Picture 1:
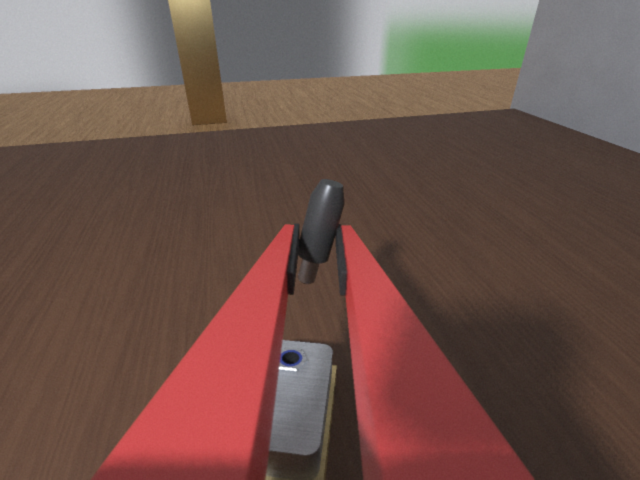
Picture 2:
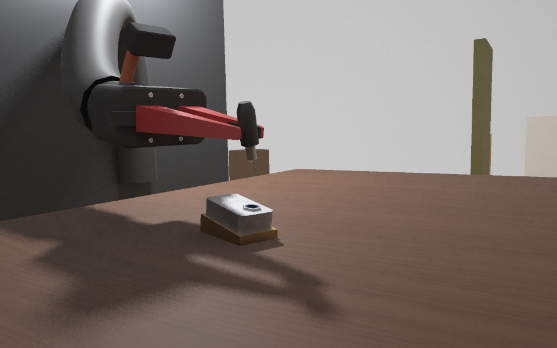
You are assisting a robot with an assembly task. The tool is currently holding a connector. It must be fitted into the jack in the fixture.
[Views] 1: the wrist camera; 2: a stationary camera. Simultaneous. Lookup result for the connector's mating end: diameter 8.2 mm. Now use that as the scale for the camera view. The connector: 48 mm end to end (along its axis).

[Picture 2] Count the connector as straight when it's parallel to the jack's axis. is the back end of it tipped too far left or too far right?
left
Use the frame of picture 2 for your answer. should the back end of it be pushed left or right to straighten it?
right
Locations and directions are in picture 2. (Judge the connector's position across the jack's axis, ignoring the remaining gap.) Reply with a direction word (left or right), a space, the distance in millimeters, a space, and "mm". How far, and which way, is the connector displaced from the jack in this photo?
left 2.1 mm
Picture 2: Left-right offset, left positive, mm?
2.1 mm
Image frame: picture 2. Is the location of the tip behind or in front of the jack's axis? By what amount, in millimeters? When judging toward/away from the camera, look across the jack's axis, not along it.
in front, 8.8 mm
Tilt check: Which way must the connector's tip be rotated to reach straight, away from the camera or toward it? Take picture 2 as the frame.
The tip must be rotated 9° toward the camera.
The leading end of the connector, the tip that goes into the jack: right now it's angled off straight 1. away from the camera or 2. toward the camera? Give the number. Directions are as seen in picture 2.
1
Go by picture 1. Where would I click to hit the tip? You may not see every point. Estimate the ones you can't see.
(305, 280)
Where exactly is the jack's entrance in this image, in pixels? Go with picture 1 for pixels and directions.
(290, 358)
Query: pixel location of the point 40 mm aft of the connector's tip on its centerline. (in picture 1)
(327, 201)
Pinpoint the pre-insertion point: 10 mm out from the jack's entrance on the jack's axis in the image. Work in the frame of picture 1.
(290, 342)
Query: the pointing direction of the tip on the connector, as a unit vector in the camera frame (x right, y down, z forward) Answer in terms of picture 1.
[-0.24, 0.88, 0.42]
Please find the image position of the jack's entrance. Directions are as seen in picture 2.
(252, 206)
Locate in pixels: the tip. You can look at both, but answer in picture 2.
(252, 160)
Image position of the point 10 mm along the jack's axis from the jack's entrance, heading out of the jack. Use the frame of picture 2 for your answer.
(252, 195)
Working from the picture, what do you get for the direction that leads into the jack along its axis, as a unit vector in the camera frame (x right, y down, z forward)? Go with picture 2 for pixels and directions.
[-0.07, 0.98, 0.21]
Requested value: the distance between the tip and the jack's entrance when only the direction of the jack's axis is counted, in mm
41.8 mm
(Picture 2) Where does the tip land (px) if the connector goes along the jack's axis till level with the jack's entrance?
(249, 209)
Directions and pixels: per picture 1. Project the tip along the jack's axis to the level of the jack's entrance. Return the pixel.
(305, 351)
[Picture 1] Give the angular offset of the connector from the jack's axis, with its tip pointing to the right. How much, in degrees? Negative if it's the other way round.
-13
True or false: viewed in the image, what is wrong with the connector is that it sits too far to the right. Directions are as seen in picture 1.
True
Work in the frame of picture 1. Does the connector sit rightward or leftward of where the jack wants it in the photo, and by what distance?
Rightward, 7.8 mm
